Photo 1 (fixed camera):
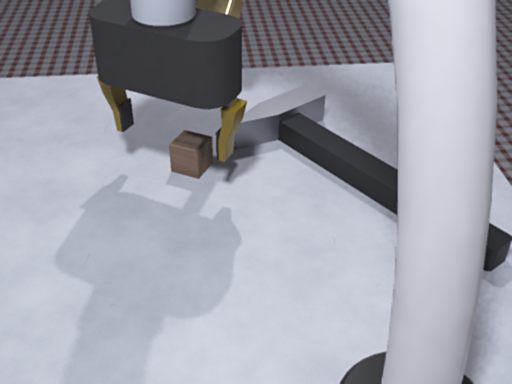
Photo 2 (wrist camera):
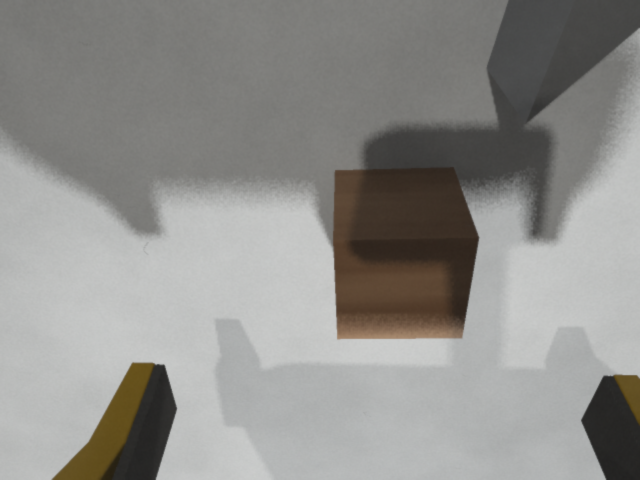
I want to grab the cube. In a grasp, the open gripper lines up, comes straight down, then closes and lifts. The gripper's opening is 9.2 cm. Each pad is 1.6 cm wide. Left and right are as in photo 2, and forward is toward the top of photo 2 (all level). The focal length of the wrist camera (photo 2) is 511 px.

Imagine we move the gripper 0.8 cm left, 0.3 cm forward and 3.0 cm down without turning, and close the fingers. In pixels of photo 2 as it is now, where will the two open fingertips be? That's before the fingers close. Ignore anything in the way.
[169, 285] and [517, 292]

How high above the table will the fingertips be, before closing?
0.8 cm

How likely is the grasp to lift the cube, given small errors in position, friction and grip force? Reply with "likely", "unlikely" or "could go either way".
could go either way

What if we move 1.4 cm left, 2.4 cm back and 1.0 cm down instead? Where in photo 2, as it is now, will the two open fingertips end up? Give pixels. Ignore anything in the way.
[146, 410] and [493, 420]

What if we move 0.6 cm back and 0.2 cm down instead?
[178, 393] and [578, 404]

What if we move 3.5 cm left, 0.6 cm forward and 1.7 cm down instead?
[47, 309] and [423, 318]
